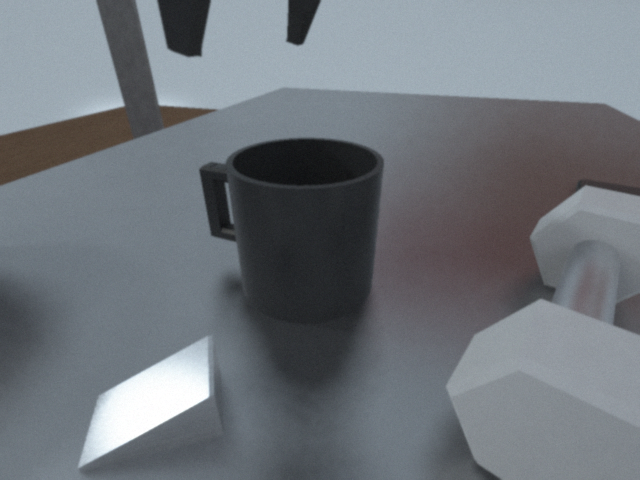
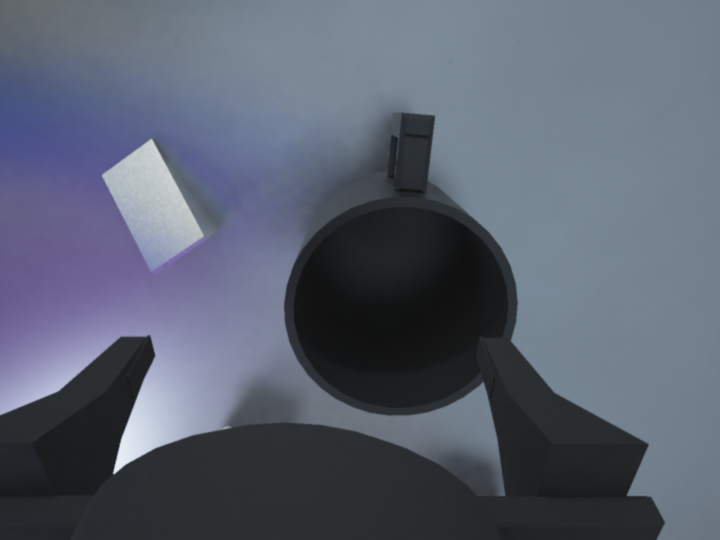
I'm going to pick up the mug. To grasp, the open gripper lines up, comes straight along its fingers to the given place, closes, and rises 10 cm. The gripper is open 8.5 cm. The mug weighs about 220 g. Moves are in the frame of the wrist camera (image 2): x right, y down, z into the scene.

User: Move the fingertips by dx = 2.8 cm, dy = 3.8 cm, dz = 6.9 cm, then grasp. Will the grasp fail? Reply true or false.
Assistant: true

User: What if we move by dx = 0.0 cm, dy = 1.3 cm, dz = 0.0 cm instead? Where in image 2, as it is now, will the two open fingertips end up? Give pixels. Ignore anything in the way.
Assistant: [153, 397] and [477, 398]

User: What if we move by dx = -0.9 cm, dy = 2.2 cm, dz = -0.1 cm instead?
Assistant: [118, 430] and [445, 430]

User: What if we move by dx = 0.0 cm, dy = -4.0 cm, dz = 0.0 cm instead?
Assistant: [153, 192] and [477, 194]

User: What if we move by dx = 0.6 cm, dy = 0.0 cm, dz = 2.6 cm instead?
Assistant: [206, 333] and [479, 334]

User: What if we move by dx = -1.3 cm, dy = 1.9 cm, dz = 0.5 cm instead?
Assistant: [112, 413] and [425, 413]

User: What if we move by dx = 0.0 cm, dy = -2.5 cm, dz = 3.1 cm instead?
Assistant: [191, 254] and [456, 255]

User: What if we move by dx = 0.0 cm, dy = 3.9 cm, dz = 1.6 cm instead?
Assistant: [174, 472] and [465, 473]

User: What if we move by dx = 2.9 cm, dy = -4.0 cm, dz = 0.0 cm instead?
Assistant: [263, 193] and [587, 195]
